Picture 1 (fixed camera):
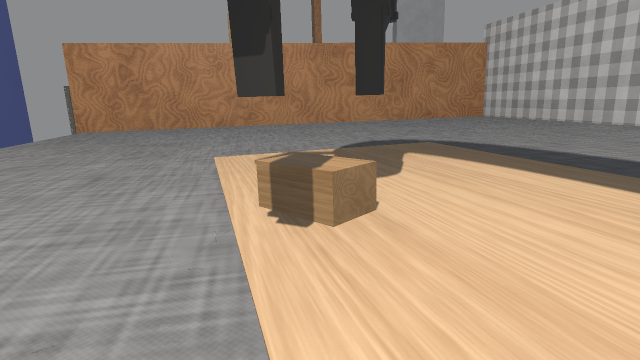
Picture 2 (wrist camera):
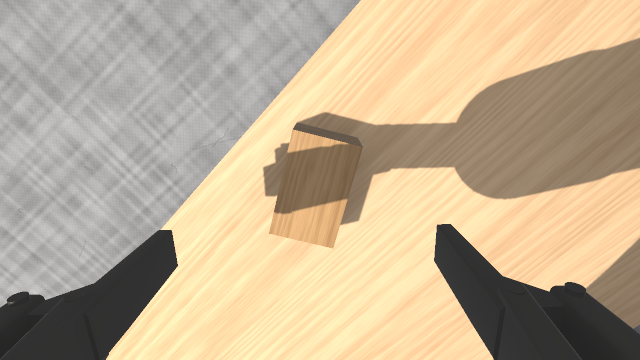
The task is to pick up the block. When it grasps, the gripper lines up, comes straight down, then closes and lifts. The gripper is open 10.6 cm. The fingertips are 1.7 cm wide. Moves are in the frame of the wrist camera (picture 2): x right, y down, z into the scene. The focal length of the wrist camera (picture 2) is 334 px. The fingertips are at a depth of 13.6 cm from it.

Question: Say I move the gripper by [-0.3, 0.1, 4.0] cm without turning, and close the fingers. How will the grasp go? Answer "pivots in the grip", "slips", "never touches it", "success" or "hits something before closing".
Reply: success

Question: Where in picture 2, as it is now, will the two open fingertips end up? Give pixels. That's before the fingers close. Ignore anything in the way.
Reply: [202, 234] and [404, 230]

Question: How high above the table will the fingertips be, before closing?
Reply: 2.1 cm

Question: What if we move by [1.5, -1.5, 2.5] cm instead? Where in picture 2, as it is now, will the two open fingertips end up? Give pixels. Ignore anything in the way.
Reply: [228, 206] and [449, 201]

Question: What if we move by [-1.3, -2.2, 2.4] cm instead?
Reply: [169, 193] and [390, 187]
